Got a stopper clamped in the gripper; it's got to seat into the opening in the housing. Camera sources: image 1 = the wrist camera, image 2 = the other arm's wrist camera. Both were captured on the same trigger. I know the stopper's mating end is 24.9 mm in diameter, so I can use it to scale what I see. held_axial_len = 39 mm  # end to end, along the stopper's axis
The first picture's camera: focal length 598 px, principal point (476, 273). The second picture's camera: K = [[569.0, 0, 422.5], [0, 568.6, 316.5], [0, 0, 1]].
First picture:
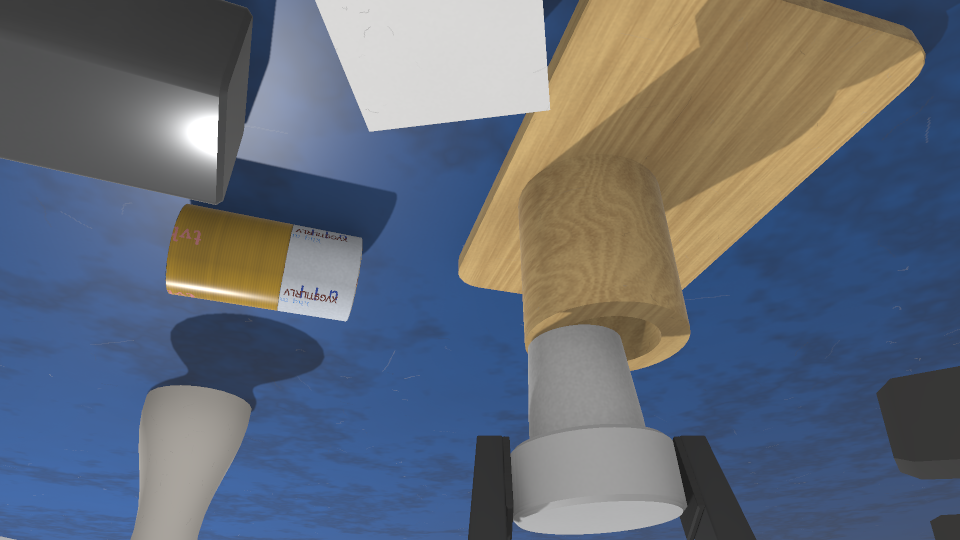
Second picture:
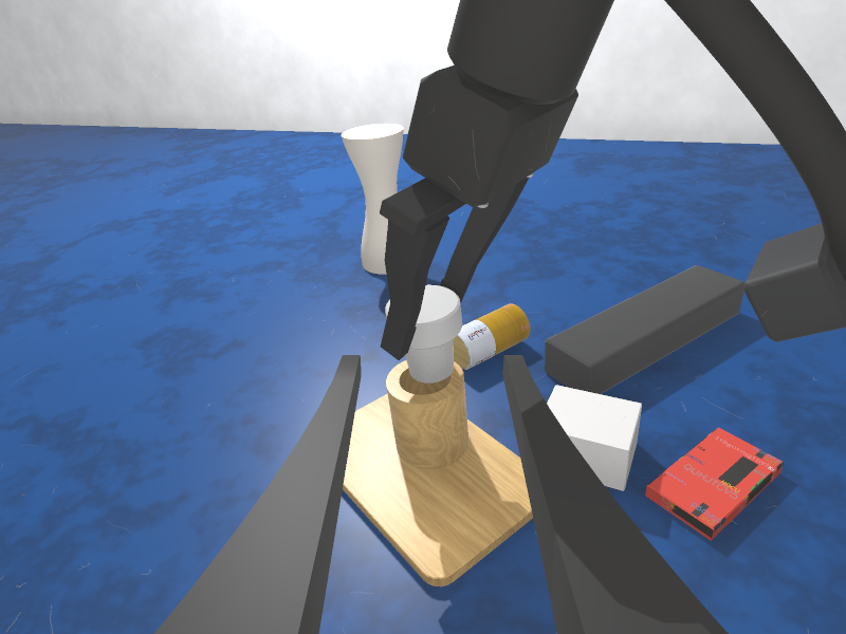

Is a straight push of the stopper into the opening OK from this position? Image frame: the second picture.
Not yet. Shift the stopper 4 mm left and 6 mm to the near side. Then push it straight in.
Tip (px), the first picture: (574, 346)
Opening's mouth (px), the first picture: (606, 342)
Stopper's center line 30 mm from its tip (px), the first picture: (593, 476)
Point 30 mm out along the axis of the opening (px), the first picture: (623, 471)
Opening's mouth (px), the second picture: (424, 378)
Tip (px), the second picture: (431, 368)
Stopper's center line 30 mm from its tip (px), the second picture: (424, 318)
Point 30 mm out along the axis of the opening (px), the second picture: (418, 326)
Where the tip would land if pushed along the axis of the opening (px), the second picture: (431, 369)
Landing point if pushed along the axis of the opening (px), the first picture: (574, 344)
